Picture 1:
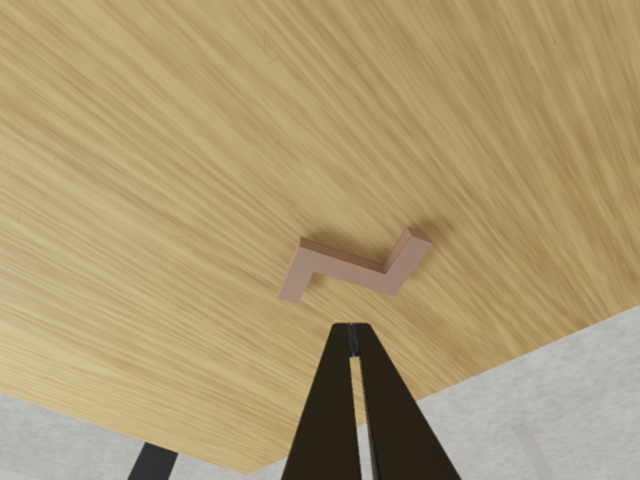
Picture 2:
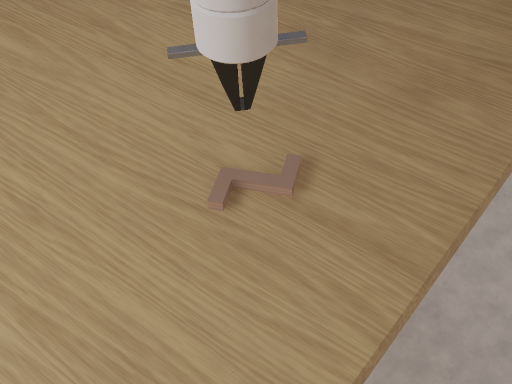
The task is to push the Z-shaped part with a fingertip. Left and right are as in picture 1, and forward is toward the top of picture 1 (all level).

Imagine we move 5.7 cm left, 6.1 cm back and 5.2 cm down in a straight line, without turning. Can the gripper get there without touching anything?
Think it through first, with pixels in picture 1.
Path of the gripper's tip: [350, 325] to [259, 323]
Height above the table: 8.3 cm to 3.0 cm
Nothing is in the way.
Answer: Yes.
